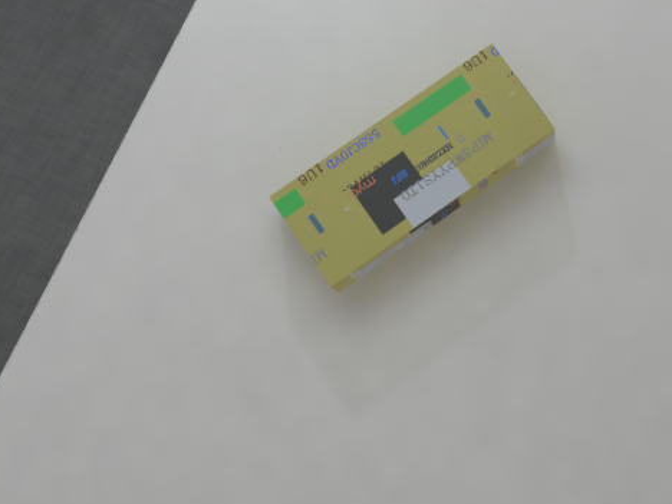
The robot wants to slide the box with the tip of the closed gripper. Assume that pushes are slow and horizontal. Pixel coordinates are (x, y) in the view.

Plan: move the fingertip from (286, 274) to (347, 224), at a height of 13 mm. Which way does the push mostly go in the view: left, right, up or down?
right

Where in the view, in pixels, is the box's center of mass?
(415, 167)

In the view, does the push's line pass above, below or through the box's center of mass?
Through it

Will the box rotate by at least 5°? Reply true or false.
false
